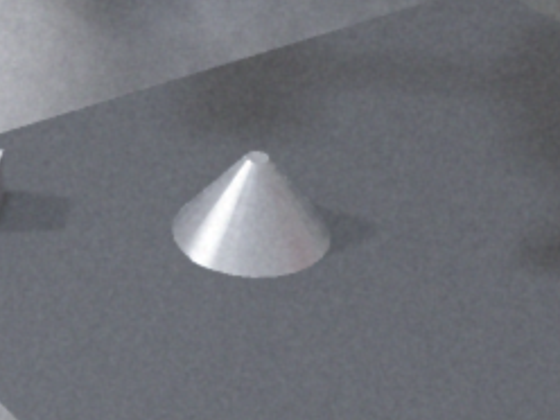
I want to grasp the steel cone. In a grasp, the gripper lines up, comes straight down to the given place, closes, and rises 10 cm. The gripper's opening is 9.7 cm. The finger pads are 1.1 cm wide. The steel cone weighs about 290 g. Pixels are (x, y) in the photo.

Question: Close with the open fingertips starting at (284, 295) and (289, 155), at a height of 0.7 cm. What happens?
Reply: It slips out of the fingers as they lift.
